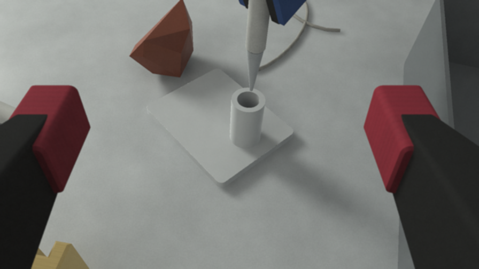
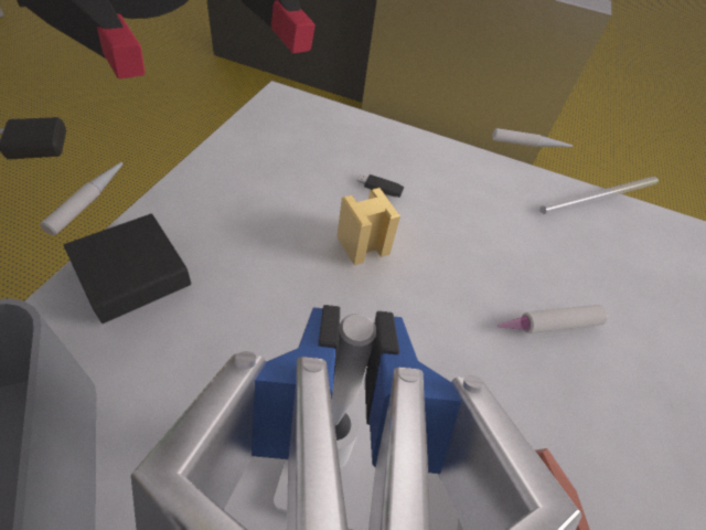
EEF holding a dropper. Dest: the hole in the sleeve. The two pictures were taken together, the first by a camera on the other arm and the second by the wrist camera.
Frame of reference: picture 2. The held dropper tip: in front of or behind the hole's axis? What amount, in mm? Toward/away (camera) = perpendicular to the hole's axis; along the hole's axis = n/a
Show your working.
Picture 2: tip at (336, 422), hole at (335, 424)
Picture 1: tip at (251, 90), hole at (248, 99)
Let g be the gap along the axis, d the offset away from picture 2's camera, and s the offset to the right in picture 2
s ≈ 0.1 mm
In picture 2 it looks 0.6 mm out along the axis: 0.34 g + 0.94 d = 0.6
In picture 1 it looks 5.6 mm out along the axis: 0.7 g - 0.53 d + 0.48 s = 5.6
Solving: g = 6.6 mm, d = -1.8 mm
Final answer: 1.8 mm in front
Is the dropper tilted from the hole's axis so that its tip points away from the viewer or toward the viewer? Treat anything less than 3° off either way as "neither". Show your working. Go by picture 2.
Tip at (336, 422)
50 mm back along its center line: (349, 365)
If it were straight, that would be at (349, 365)
The difference has a component of 0.2 px away from the viewer
At about 2.89 px/mm, that's 0.2 / 2.89 = 0.1 mm
Its tail end leans asin(0.1 / 50) = 0° that way
Final answer: neither
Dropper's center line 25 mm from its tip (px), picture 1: (254, 55)
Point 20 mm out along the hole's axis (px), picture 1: (250, 74)
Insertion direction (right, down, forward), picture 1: [-0.05, 0.63, 0.78]
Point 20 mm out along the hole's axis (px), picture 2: (339, 405)
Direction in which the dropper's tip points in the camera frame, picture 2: [-0.11, 0.63, 0.77]
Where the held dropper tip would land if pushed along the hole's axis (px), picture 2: (334, 428)
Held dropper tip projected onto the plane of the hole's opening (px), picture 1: (250, 98)
